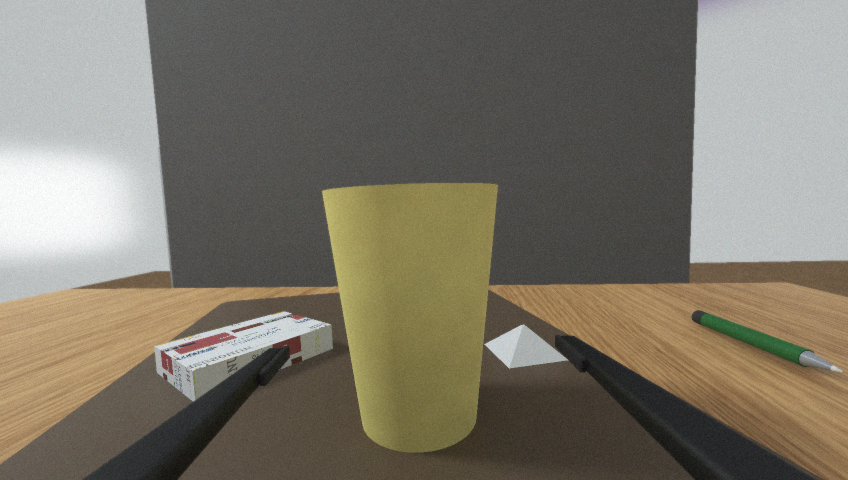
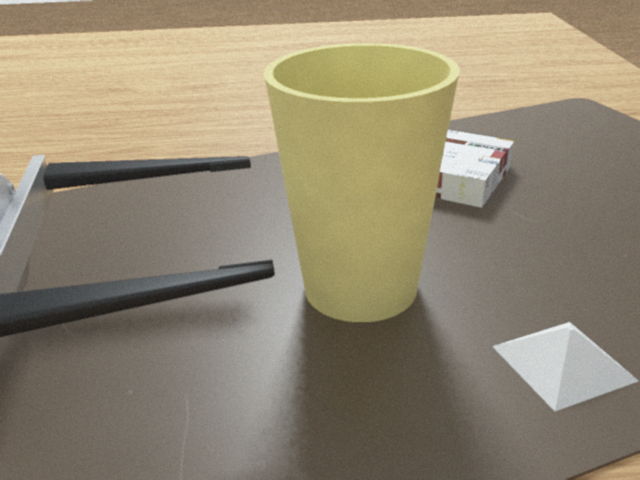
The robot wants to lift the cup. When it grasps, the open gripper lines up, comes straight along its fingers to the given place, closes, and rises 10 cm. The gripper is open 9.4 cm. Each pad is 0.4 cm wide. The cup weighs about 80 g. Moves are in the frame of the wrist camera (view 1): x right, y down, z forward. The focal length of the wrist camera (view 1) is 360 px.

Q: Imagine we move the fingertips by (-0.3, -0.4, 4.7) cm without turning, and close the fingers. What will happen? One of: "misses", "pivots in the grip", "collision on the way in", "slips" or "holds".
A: holds
